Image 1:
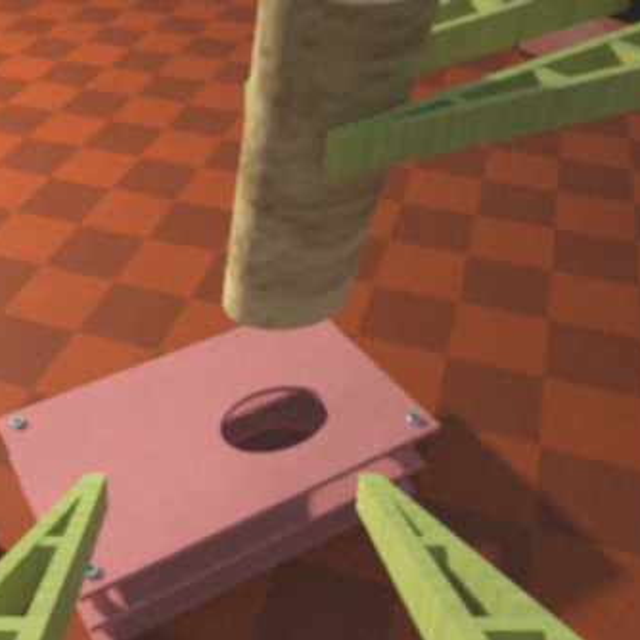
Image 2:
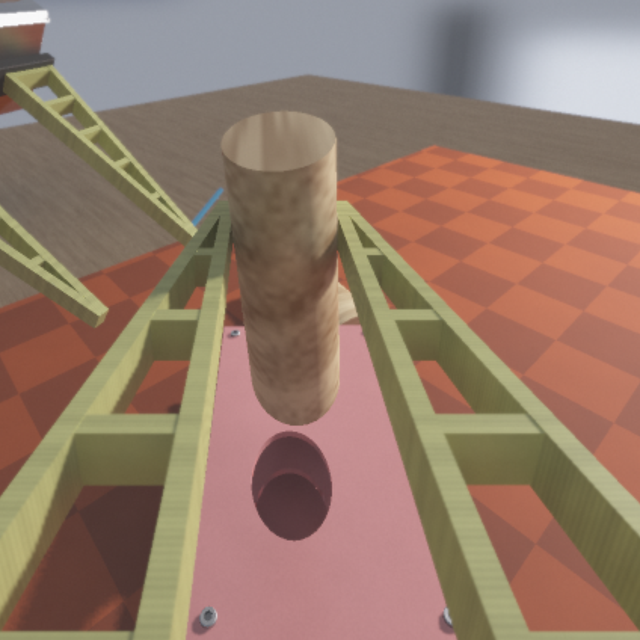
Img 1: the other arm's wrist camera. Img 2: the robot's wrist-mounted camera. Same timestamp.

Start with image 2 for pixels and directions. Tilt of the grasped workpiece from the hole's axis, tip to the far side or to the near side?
Far side

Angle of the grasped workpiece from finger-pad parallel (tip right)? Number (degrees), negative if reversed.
4.8

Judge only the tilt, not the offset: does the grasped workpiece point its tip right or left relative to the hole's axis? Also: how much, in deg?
Right, 3.0°

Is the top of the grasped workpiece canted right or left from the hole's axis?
Left

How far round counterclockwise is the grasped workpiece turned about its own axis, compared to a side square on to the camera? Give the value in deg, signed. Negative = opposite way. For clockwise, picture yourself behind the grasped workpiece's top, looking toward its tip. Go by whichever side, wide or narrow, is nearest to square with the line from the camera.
0.4

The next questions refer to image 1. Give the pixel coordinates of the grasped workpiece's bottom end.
[287, 296]

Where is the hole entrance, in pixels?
[275, 418]

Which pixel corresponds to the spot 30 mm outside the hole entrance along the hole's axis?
[283, 339]

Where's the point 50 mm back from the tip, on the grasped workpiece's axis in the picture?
[335, 76]

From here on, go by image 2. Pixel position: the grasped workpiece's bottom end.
[294, 368]

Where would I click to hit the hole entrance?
[291, 479]

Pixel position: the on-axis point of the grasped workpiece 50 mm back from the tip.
[282, 202]

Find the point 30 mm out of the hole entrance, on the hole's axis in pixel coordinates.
[290, 403]

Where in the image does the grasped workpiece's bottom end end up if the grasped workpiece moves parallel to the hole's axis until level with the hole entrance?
[295, 482]

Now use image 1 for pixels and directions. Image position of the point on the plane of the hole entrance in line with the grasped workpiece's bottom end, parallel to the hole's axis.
[275, 414]
